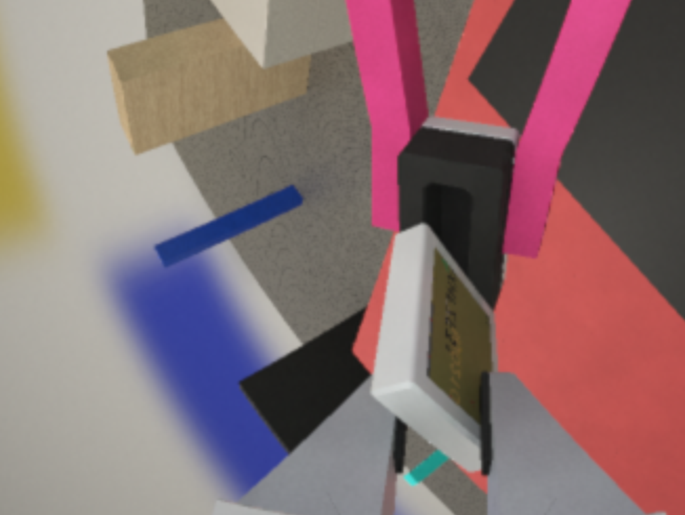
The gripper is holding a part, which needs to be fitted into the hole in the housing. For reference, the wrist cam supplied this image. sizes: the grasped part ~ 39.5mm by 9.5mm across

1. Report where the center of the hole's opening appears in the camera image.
(446, 251)
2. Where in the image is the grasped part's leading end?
(447, 277)
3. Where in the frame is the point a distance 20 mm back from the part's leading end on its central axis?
(446, 333)
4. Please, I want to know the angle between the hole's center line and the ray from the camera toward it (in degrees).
43
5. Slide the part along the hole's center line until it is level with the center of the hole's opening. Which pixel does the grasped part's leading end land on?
(452, 268)
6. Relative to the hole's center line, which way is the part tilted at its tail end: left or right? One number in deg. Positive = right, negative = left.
+16
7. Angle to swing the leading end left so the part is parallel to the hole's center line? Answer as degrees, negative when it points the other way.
-16
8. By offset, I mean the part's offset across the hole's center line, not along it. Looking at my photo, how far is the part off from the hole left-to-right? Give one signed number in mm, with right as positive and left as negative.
+3 mm
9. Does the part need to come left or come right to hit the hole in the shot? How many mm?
Left, 3 mm
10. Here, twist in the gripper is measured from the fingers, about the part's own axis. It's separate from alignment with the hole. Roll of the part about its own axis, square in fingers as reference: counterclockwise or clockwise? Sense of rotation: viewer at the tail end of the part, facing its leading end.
Counterclockwise
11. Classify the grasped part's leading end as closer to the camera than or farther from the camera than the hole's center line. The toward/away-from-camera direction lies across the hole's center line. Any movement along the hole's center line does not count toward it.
Farther
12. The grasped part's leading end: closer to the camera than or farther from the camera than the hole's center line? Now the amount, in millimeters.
5 mm farther
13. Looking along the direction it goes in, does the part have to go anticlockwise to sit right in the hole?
No
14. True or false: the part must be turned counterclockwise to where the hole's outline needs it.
False
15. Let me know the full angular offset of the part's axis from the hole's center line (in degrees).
16
